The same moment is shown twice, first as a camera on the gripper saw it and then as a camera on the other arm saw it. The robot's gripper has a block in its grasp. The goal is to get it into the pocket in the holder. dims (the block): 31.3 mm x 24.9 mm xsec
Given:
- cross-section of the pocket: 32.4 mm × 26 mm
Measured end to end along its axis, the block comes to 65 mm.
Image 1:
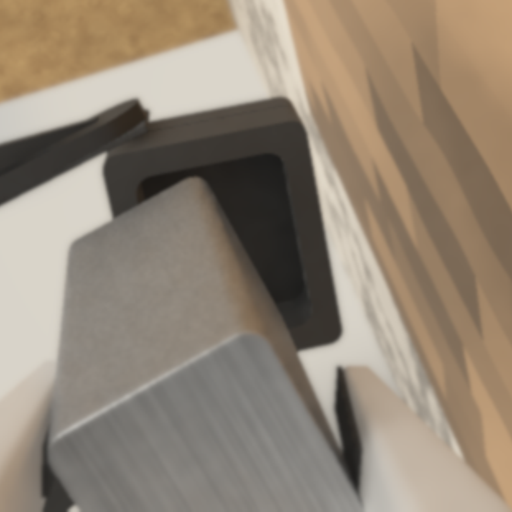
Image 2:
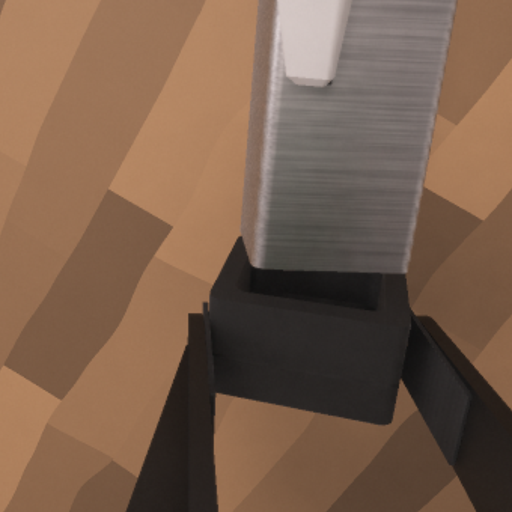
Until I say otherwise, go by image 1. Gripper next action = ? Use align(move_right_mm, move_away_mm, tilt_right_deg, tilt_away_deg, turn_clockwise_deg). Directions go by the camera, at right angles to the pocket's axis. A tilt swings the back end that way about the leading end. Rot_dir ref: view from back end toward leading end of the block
align(8.2, -2.1, -5, 0, 17)
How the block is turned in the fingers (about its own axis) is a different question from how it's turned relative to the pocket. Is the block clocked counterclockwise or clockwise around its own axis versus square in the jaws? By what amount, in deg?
counterclockwise, 30.4 degrees
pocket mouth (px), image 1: x=226, y=253
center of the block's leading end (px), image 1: x=178, y=288
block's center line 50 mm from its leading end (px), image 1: x=207, y=432
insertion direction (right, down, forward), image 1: [-0.14, -0.19, 0.97]
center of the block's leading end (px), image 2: x=317, y=248
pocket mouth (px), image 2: x=312, y=274
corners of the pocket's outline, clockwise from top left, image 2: x=253, y=243, x=384, y=259, x=386, y=313, x=233, y=290
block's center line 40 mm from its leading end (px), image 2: x=342, y=53
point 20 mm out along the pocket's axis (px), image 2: x=321, y=193
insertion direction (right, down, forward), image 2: [-0.01, 0.92, 0.40]
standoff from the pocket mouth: 10 mm
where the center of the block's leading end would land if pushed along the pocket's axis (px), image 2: x=312, y=291
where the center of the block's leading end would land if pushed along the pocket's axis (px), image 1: x=179, y=267
